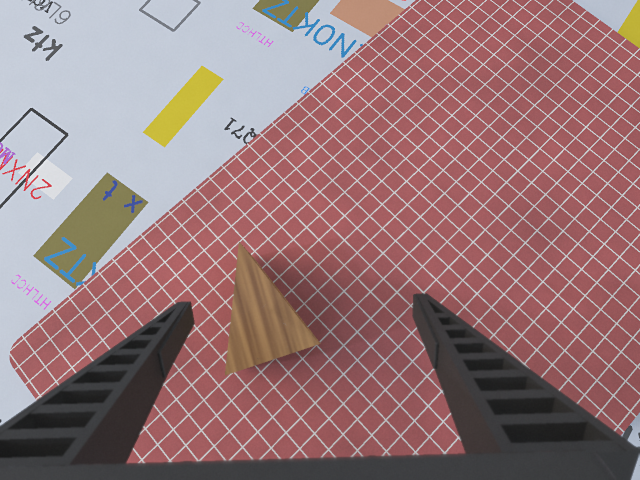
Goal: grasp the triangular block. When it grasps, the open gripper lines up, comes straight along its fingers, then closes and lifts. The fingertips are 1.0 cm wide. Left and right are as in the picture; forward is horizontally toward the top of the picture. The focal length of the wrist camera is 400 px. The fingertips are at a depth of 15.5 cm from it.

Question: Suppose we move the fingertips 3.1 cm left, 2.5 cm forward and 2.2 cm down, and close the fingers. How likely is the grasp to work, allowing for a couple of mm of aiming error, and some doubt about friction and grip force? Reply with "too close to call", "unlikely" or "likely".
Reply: unlikely

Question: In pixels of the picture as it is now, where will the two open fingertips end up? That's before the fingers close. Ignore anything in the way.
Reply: (146, 259) and (331, 253)

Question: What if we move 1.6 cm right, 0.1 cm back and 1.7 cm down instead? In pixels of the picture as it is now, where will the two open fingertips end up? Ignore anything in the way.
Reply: (242, 316) and (442, 309)

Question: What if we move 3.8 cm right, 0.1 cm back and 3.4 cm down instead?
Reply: (298, 319) and (481, 313)

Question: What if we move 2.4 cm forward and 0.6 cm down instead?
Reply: (202, 255) and (406, 248)

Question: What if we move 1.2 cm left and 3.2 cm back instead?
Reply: (155, 400) and (385, 393)
